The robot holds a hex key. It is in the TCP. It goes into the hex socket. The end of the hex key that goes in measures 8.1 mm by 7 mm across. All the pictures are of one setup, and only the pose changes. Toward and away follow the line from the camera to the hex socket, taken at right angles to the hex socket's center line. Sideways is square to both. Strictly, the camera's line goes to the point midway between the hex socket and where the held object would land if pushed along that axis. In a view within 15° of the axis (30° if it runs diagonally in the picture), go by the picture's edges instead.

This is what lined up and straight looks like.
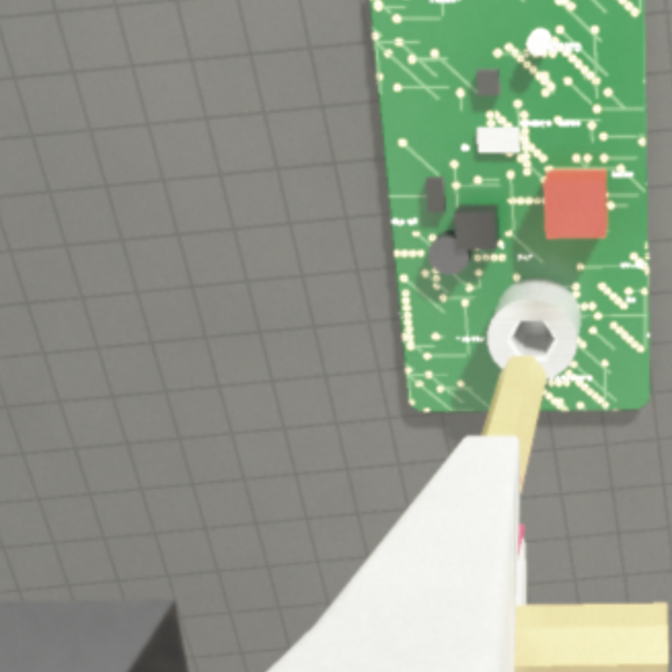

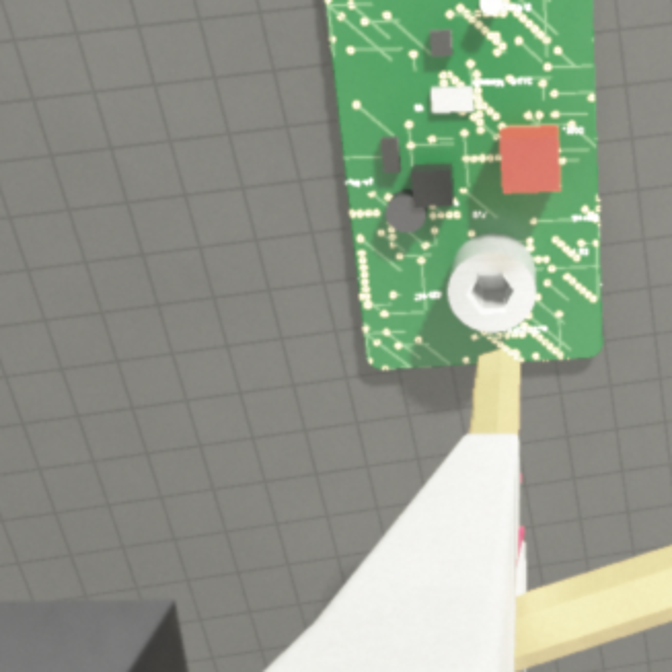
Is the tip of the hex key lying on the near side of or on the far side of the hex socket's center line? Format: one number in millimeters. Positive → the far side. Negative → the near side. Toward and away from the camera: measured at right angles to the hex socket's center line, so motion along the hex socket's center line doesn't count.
4
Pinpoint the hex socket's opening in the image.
[492, 292]
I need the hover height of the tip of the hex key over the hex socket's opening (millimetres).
25

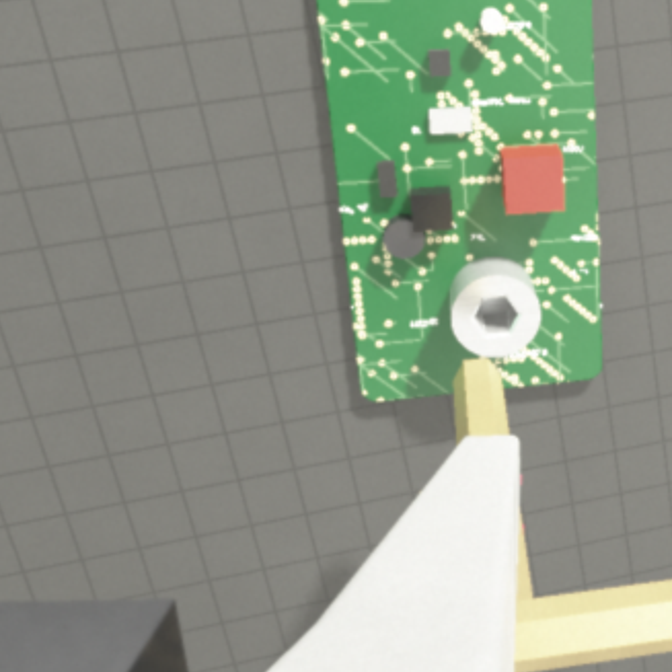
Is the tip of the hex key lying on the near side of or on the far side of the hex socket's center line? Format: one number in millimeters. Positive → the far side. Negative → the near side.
3
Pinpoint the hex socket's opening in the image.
[496, 316]
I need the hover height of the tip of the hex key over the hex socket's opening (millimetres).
18

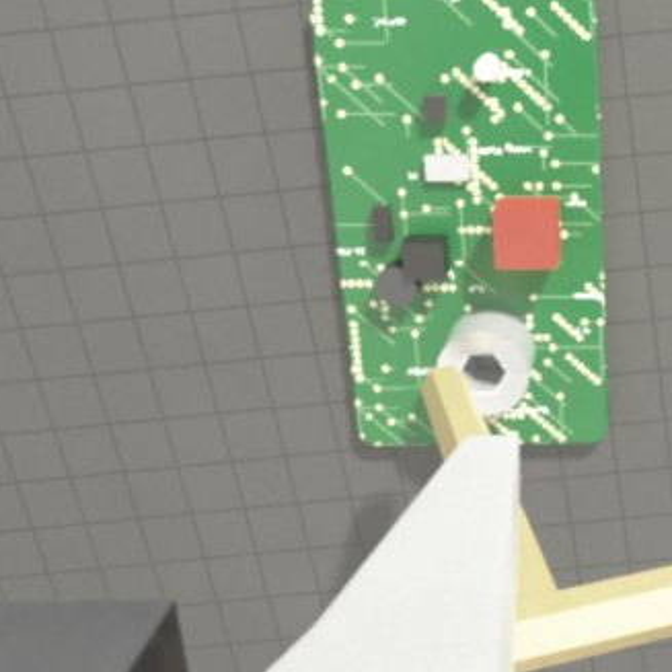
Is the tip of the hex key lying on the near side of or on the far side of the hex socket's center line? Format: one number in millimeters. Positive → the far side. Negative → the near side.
0
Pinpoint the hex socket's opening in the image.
[482, 374]
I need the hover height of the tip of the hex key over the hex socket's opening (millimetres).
8
